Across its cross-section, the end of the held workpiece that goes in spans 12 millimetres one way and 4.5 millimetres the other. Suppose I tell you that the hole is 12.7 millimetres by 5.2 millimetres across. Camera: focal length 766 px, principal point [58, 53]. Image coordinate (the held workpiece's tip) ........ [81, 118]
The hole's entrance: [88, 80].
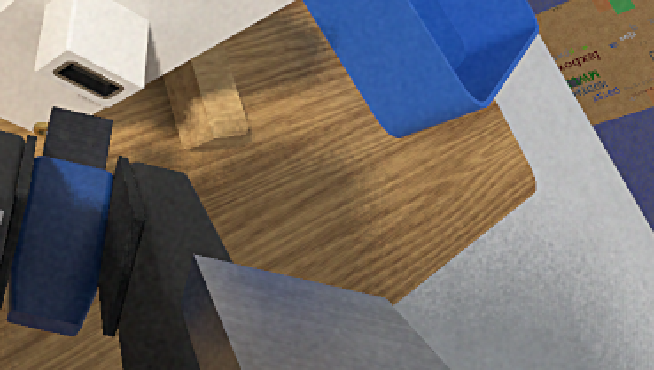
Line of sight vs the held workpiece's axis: 59°
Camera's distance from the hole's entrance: 15.7 cm
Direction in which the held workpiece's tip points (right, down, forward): [0.17, -0.80, 0.58]
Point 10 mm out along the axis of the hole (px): [83, 122]
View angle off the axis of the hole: 58°
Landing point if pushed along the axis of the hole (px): [87, 71]

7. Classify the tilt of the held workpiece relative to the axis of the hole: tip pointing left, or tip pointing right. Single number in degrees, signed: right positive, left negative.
+3

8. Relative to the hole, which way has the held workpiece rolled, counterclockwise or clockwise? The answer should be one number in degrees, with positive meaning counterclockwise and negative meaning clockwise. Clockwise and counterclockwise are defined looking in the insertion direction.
+27

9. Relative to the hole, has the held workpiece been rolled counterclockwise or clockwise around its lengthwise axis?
Counterclockwise

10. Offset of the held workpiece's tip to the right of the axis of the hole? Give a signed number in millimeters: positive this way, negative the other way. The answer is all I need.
-1

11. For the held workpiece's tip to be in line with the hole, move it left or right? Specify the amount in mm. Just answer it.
Right, 1 mm

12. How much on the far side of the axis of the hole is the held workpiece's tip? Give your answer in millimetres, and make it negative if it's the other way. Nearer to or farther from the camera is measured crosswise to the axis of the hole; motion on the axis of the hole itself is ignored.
-3

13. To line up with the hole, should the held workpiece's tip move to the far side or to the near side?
Far side
